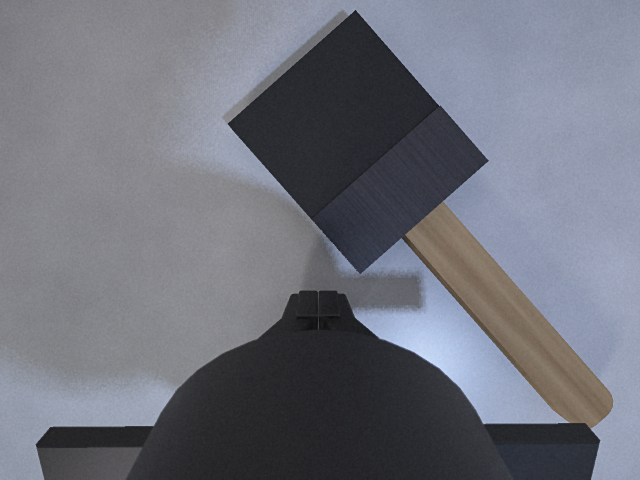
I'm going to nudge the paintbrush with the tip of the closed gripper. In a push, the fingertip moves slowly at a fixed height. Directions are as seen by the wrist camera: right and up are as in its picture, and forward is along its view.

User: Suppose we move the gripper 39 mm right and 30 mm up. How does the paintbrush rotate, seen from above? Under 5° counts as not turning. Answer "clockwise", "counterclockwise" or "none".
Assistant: counterclockwise

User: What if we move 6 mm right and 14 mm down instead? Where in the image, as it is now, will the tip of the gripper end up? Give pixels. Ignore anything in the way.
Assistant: (335, 349)

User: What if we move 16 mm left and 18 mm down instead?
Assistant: (276, 361)

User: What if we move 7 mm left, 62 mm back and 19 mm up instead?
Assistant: (284, 275)
